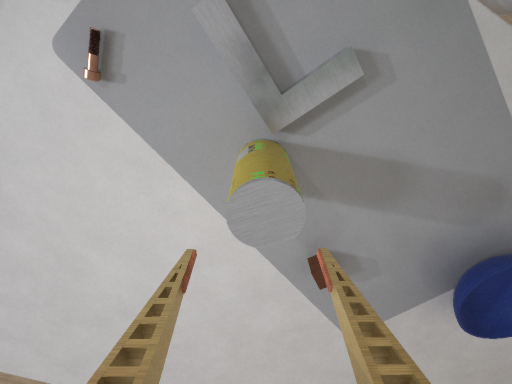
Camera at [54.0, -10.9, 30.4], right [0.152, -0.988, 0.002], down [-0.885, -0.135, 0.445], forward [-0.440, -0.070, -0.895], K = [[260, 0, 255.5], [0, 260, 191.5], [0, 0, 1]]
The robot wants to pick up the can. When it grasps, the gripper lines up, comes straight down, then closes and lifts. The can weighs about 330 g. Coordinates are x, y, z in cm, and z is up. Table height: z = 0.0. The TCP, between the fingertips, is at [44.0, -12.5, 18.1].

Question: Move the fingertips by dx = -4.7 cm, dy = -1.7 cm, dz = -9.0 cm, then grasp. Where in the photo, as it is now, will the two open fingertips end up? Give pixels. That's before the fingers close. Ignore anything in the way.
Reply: [229, 231] and [302, 231]

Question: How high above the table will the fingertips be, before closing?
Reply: 9.0 cm

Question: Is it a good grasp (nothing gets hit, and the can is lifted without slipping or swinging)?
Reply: No

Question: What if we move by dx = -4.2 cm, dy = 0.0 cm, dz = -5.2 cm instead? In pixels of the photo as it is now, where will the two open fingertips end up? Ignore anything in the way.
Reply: [206, 250] and [291, 250]

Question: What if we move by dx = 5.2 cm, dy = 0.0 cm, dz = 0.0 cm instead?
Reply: [201, 172] and [342, 171]

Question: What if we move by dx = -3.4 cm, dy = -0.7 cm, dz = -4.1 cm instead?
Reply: [214, 253] and [304, 252]

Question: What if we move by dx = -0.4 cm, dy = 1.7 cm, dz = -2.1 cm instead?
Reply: [176, 233] and [283, 232]
